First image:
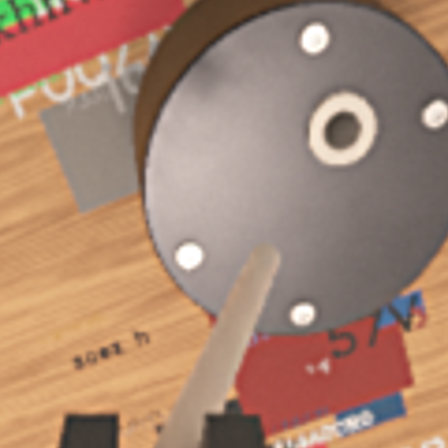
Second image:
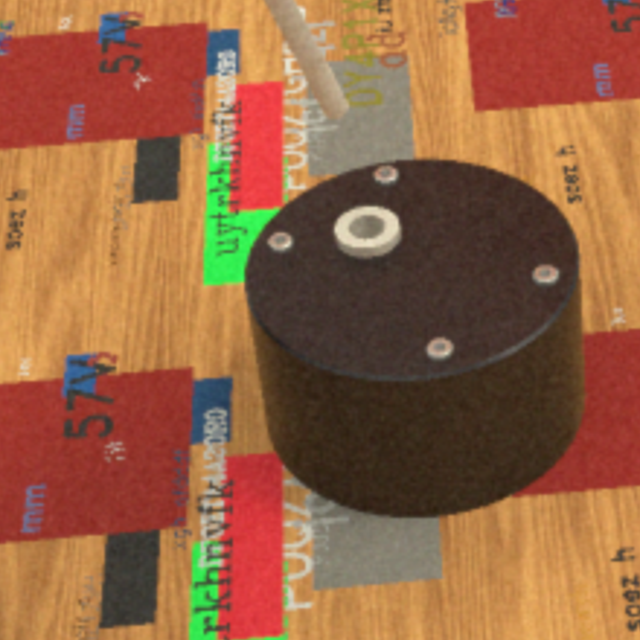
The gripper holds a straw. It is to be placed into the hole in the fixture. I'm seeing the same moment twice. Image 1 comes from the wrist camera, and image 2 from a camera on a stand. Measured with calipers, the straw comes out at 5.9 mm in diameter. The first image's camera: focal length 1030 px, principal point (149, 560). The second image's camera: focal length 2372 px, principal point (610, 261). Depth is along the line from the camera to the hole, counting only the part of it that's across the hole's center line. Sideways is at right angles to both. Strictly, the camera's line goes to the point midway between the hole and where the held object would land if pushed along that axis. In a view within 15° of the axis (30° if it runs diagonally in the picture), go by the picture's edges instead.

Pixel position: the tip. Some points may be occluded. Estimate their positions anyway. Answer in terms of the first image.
(264, 258)
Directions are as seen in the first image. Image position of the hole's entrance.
(342, 131)
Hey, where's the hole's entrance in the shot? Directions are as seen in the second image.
(367, 227)
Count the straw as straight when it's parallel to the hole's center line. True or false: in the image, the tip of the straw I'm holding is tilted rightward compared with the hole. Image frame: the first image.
True
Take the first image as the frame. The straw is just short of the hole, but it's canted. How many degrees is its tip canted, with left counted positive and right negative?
-7°
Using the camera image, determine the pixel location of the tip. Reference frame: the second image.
(336, 109)
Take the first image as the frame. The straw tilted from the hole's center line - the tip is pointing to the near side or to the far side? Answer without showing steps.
Far side
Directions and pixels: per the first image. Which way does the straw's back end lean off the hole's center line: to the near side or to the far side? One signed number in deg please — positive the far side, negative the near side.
-16
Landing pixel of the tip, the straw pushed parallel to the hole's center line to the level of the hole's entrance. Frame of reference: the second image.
(359, 302)
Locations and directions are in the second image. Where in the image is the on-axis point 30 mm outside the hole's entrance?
(356, 131)
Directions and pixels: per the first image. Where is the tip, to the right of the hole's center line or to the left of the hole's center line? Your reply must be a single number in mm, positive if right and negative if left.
-26.7
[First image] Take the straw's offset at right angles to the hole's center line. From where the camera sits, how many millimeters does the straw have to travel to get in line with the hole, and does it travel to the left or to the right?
26.7 mm, to the right
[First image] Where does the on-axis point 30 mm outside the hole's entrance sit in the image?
(370, 171)
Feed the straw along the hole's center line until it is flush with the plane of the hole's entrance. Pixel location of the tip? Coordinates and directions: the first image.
(229, 165)
